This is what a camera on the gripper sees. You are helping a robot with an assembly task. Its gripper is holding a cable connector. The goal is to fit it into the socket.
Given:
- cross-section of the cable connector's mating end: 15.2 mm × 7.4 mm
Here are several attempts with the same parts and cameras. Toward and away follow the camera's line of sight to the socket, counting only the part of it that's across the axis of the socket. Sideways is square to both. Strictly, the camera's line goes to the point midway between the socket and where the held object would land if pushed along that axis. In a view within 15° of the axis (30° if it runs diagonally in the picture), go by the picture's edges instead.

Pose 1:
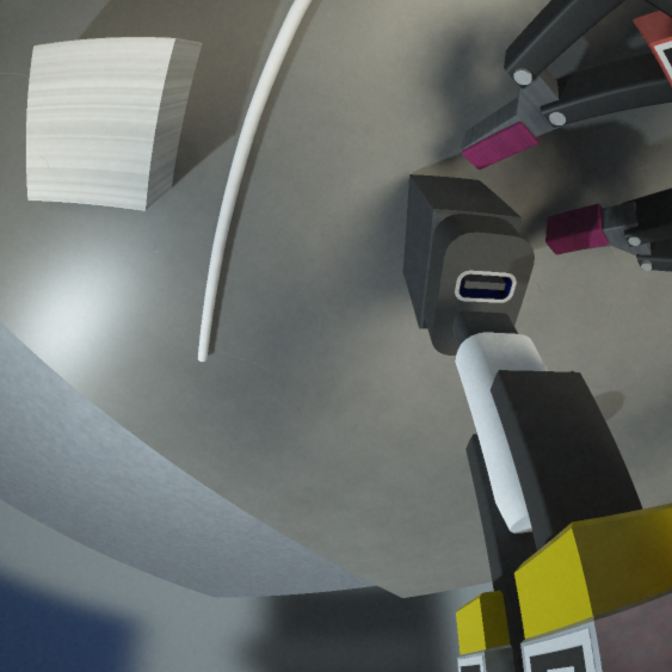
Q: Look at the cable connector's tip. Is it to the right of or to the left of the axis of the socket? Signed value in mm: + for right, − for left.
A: -5.8
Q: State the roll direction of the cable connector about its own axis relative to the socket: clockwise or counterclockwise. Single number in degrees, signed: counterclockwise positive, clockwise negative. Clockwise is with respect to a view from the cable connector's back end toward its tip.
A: -2.1
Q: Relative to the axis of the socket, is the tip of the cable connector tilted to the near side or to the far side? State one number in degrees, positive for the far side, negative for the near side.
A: -1.8
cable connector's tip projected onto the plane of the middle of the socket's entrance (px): [467, 295]

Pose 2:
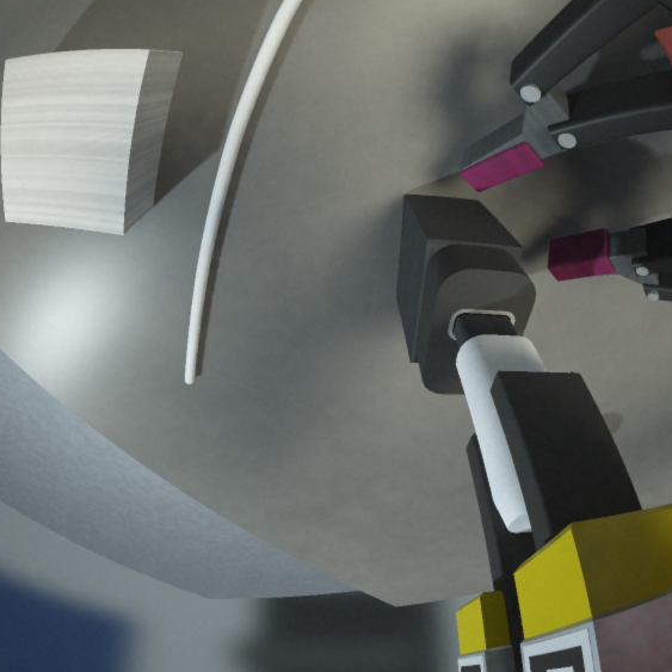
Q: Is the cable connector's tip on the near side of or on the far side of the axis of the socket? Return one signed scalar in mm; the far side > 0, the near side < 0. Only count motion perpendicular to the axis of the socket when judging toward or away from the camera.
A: 0.0
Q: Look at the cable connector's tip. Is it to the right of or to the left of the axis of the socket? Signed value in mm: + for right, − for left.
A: 0.0
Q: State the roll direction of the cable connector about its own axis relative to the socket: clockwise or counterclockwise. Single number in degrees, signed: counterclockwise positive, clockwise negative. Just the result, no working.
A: 0.0
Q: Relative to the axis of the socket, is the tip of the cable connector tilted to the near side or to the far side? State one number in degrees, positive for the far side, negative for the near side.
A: 0.0
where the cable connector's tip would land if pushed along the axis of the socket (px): [482, 325]

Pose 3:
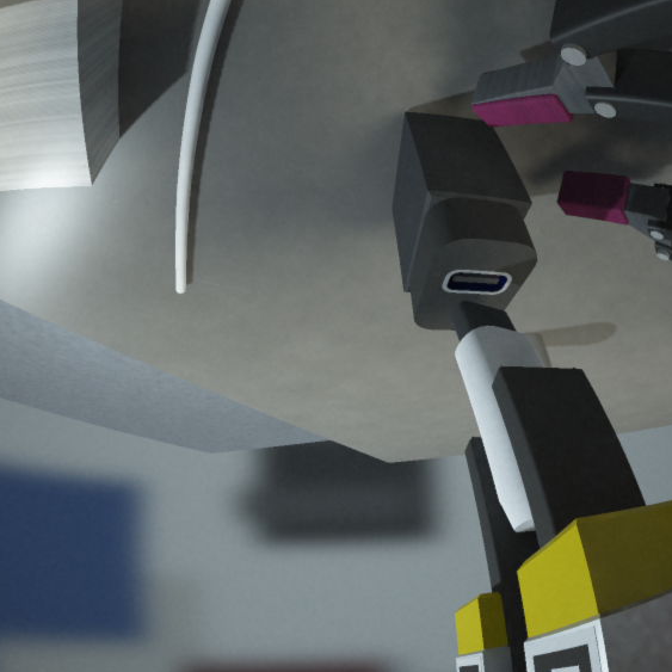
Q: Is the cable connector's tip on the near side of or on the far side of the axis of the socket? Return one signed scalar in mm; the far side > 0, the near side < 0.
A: 2.7
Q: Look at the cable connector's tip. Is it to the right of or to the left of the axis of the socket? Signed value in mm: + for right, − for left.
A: -1.4
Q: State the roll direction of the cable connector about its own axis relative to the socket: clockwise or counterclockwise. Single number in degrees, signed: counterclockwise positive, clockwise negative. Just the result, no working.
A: -15.6
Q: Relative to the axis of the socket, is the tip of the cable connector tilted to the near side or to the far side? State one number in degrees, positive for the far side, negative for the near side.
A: 16.0
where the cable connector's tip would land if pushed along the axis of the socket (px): [473, 289]

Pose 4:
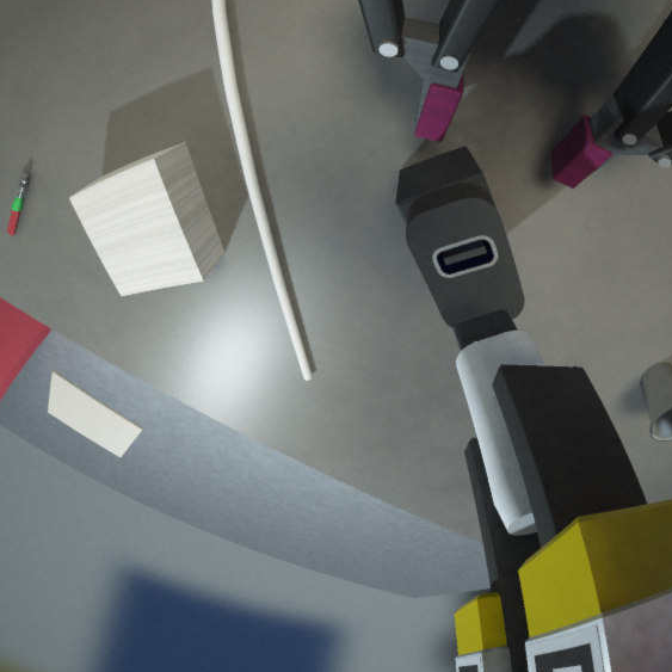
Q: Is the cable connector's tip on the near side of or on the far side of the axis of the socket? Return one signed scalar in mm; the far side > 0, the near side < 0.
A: 11.6
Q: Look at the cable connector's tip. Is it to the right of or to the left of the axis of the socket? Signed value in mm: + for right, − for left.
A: 0.9
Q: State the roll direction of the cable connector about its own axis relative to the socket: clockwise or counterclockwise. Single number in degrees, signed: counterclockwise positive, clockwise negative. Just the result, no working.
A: -3.7
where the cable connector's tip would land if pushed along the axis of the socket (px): [475, 290]

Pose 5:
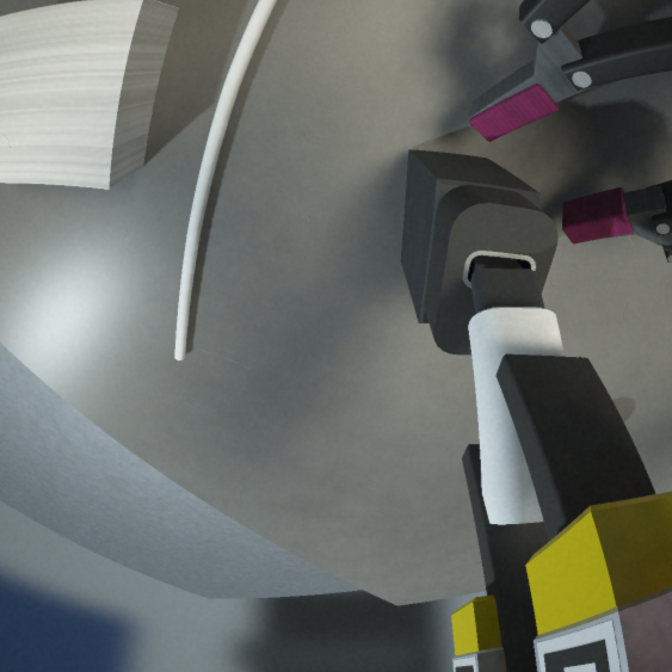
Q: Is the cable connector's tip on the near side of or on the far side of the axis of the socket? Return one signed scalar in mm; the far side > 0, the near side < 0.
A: 0.2
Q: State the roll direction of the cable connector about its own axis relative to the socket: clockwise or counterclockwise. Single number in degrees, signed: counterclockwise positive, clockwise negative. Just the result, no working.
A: 8.8
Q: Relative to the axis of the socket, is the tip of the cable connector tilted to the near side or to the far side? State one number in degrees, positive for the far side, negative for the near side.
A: -18.6
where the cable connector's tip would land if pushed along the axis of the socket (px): [500, 272]

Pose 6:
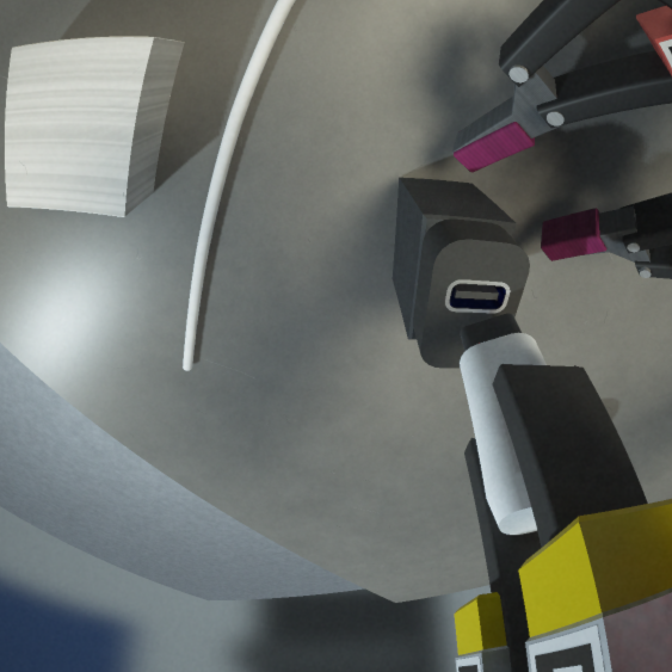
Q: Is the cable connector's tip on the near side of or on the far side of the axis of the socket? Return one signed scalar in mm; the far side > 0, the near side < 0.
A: 5.8
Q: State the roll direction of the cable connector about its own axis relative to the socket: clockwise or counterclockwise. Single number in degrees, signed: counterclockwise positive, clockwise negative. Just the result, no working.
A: 27.0
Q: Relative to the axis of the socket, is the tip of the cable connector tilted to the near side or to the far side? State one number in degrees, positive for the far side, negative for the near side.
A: 4.4
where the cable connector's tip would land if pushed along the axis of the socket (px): [480, 314]

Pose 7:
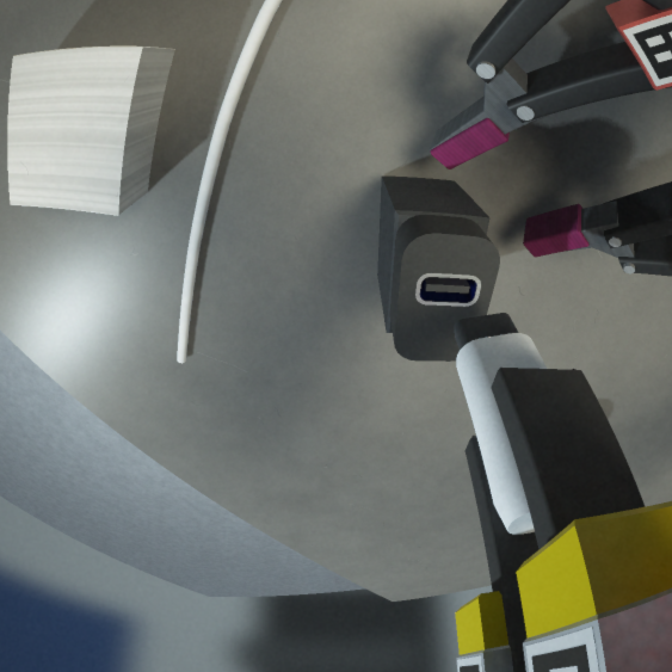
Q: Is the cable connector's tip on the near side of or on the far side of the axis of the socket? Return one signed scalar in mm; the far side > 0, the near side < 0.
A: 7.1
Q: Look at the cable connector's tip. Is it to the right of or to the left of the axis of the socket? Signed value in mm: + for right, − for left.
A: 4.4
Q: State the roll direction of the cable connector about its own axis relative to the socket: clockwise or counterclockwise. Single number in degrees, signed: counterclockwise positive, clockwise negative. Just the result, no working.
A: 13.9
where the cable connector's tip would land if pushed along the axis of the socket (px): [471, 303]

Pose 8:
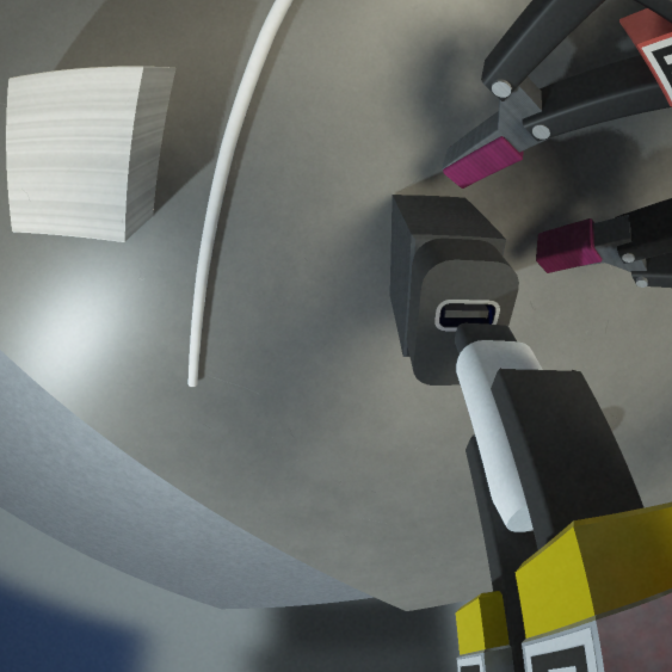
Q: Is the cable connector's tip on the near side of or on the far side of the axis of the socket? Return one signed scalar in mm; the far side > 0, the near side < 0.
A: 4.2
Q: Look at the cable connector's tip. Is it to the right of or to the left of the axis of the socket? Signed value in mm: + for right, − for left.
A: 1.4
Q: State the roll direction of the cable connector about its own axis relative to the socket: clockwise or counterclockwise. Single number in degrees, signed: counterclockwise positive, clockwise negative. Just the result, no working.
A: -1.4
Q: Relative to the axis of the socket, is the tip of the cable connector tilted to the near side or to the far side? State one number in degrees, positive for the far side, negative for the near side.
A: 3.6
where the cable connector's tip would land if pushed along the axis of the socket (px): [477, 324]
